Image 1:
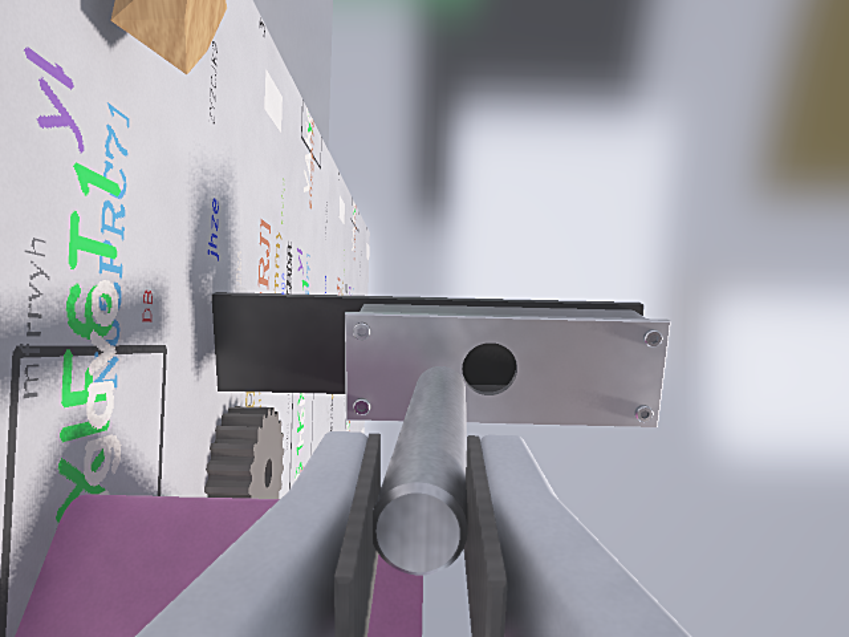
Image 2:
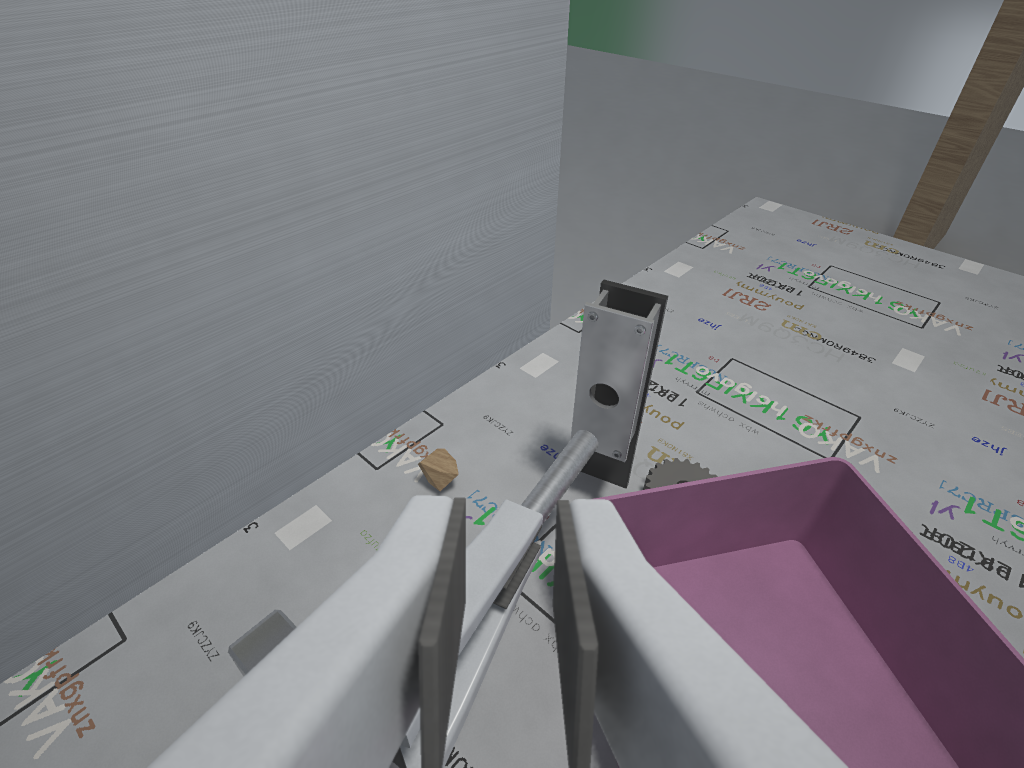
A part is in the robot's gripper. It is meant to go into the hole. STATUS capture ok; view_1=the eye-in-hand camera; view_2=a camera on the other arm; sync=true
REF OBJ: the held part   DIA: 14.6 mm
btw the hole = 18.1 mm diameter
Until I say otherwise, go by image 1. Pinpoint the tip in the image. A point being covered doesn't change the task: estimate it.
[440, 389]
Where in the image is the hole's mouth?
[489, 369]
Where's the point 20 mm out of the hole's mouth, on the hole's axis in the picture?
[496, 391]
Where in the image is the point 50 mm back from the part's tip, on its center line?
[431, 448]
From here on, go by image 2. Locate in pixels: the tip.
[587, 438]
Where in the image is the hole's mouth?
[603, 396]
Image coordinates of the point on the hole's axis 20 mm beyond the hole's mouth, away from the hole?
[591, 417]
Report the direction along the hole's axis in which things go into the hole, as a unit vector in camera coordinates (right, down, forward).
[0.45, -0.57, 0.68]
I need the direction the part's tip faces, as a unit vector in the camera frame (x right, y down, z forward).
[0.55, -0.58, 0.60]
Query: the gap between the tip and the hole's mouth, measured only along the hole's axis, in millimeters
20.5 mm
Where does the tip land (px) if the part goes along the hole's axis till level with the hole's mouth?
[600, 416]
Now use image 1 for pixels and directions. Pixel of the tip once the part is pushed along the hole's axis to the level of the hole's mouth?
[439, 367]
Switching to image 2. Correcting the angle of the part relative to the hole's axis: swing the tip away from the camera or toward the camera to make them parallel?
Away
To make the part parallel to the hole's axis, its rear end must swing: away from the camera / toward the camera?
Toward
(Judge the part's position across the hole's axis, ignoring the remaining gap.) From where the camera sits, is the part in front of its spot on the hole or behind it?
behind
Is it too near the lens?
No
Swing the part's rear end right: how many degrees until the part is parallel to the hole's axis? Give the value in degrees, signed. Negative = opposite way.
5
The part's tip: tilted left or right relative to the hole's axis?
Right
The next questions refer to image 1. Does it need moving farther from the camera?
Yes.
